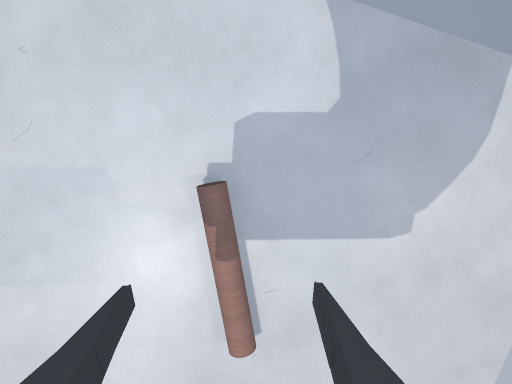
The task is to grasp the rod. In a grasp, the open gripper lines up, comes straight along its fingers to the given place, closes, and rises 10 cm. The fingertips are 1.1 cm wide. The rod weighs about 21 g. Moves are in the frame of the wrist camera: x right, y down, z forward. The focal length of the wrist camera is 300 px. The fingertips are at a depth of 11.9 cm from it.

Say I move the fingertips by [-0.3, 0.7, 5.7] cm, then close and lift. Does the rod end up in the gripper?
Yes

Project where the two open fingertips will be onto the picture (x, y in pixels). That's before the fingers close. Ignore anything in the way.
[167, 274] and [289, 272]

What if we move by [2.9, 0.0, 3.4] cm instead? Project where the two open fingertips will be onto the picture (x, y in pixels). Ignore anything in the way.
[217, 271] and [356, 269]

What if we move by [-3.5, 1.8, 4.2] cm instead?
[99, 301] and [232, 298]

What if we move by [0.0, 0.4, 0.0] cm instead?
[133, 306] and [313, 303]
